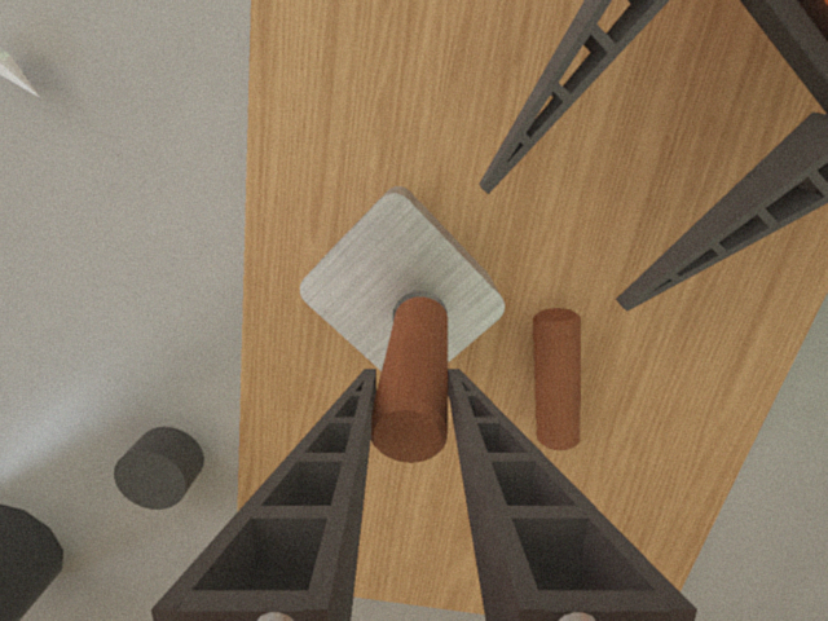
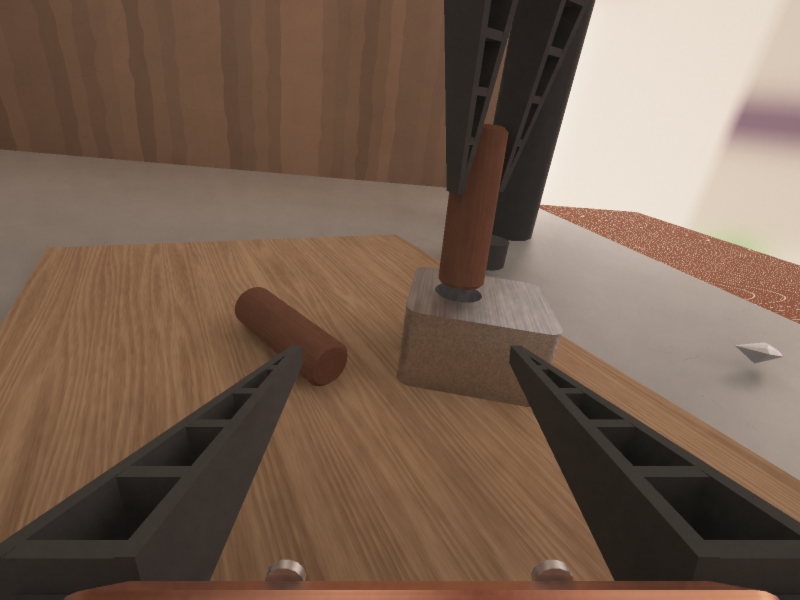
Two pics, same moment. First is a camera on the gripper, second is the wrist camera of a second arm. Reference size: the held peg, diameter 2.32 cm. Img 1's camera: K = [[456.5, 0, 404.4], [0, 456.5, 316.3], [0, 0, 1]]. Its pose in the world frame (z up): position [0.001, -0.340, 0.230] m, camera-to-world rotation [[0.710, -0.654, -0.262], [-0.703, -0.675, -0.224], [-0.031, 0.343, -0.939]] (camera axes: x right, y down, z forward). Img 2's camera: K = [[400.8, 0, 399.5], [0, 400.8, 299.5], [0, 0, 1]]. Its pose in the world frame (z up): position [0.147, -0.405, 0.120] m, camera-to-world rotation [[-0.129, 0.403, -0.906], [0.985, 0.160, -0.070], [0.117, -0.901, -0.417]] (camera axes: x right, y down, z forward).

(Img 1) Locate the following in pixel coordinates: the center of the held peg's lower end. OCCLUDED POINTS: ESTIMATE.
(421, 319)

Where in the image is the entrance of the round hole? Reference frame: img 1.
(420, 317)

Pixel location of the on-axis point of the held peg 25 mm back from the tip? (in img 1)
(418, 348)

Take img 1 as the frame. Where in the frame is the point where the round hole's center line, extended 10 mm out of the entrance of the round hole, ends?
(420, 325)

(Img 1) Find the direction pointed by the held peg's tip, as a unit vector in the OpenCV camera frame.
[0.09, -0.44, 0.89]

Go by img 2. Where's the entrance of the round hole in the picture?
(458, 292)

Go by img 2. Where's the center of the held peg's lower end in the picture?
(460, 284)

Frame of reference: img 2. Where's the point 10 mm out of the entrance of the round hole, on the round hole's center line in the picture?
(461, 274)

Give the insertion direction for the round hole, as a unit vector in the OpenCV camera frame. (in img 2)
[-0.12, 0.90, 0.42]

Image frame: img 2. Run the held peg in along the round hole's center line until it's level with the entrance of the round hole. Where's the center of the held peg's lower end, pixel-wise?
(458, 293)

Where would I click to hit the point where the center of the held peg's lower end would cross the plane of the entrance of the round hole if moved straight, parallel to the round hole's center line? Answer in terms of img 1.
(421, 315)

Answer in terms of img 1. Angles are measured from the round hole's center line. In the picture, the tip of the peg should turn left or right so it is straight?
left

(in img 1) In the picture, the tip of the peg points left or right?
right

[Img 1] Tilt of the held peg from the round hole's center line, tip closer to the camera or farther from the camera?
Closer

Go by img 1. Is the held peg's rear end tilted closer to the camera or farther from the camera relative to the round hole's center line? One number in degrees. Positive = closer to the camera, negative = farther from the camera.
-6

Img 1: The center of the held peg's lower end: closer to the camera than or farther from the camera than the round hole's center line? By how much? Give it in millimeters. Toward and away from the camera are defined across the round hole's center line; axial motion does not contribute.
1 mm closer

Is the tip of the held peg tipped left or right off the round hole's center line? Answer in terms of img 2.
Right

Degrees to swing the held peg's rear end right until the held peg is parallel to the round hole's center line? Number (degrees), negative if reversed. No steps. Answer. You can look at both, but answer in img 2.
3

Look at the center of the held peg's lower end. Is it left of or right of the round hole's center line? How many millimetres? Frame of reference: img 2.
0 mm
